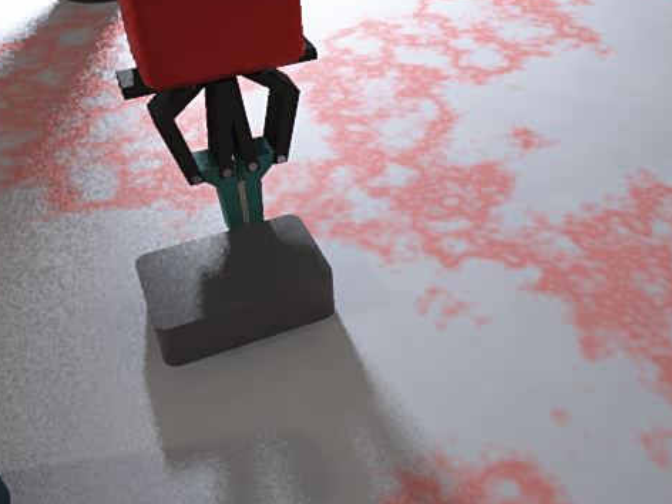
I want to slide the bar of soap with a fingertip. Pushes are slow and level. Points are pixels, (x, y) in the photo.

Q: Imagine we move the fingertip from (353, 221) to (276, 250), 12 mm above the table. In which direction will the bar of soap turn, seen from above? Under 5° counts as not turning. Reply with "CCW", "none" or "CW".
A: CCW

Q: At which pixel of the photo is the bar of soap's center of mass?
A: (236, 285)
